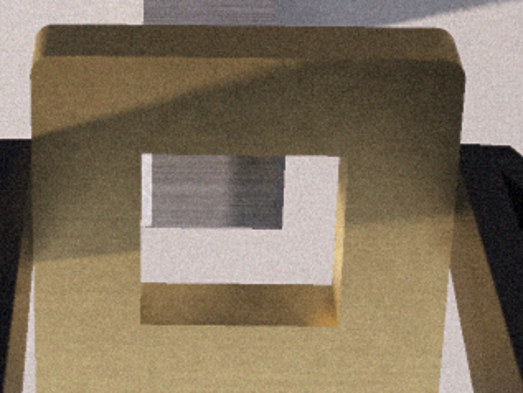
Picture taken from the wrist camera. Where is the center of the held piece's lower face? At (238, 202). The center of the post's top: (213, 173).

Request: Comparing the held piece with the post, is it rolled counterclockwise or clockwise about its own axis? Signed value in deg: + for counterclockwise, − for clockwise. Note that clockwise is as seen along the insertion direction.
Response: 0

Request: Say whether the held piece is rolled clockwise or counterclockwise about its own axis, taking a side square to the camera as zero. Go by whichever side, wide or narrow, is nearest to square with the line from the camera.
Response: Clockwise

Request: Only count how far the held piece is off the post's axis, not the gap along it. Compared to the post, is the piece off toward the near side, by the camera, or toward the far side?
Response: Toward the near side, 2 mm.

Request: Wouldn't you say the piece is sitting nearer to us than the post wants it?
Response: Yes

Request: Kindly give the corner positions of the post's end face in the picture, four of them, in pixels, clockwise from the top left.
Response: (152, 119), (277, 120), (272, 226), (151, 225)

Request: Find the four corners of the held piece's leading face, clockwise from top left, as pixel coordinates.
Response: (34, 20), (455, 25), (427, 369), (40, 364)

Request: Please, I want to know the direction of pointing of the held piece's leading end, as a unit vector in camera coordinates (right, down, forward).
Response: [0.01, -0.36, 0.93]

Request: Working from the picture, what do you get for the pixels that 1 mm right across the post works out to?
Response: 15.4

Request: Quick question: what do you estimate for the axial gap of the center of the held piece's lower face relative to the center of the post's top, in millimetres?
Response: 7 mm

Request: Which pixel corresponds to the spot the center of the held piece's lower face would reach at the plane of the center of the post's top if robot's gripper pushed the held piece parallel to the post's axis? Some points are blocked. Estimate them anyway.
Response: (234, 144)

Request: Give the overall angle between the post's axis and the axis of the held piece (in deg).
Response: 0°
